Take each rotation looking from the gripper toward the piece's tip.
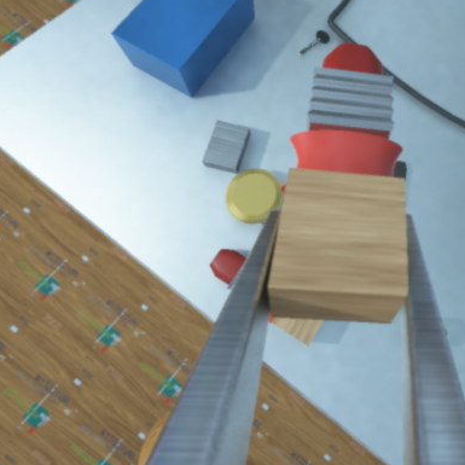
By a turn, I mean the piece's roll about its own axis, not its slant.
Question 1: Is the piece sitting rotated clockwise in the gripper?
Yes
